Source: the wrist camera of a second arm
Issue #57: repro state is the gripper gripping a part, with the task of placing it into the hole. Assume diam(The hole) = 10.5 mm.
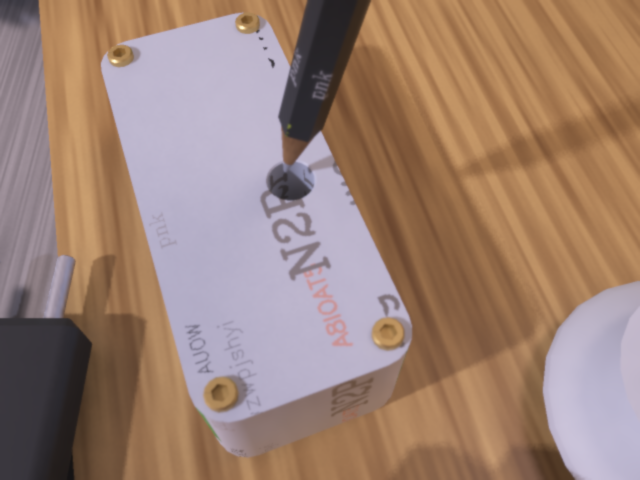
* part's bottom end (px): [285, 170]
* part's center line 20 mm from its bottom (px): [302, 118]
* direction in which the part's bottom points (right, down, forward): [-0.21, 0.41, 0.89]
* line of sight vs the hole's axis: 35°
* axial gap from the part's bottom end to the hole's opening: 2.6 mm
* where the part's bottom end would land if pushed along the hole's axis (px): [286, 177]
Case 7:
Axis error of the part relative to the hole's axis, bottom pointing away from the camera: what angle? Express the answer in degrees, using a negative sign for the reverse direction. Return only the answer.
6
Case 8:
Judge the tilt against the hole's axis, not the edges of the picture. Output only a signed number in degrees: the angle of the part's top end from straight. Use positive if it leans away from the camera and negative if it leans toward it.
-6
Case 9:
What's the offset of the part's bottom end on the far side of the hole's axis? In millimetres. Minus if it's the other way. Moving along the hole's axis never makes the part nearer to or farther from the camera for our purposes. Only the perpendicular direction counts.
0.8
